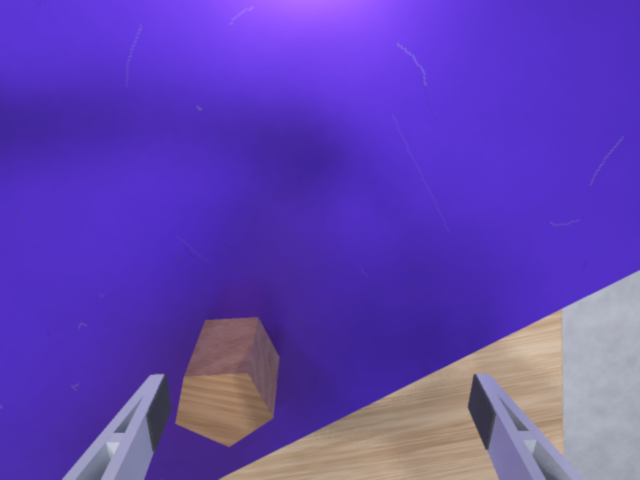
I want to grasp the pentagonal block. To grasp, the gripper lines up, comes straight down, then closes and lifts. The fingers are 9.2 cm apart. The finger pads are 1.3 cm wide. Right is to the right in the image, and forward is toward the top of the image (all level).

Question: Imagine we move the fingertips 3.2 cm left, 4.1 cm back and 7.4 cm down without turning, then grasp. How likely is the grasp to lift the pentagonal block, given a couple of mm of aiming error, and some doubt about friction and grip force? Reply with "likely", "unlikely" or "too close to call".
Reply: likely
